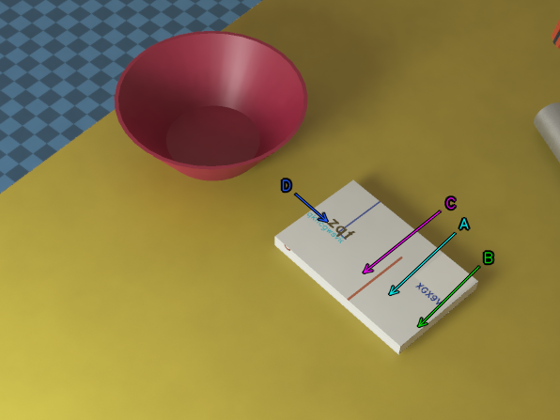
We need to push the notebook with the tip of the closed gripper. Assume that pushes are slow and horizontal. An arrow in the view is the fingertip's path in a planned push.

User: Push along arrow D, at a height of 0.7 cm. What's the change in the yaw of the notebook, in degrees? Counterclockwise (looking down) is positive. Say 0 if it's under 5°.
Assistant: 0
